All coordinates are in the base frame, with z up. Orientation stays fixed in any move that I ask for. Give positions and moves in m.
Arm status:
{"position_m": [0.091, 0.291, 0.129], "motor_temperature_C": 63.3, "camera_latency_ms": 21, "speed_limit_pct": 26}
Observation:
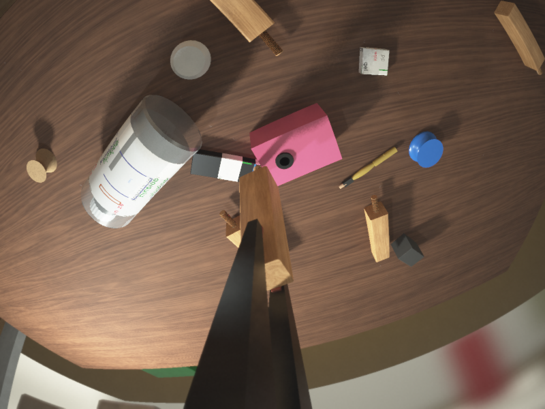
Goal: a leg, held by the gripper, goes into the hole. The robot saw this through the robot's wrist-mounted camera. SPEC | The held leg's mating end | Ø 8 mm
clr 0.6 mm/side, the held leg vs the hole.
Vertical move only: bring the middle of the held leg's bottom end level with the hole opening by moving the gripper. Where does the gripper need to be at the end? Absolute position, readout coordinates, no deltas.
[0.091, 0.291, 0.129]
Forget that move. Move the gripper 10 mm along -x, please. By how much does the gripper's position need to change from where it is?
[-0.010, 0.000, 0.000]
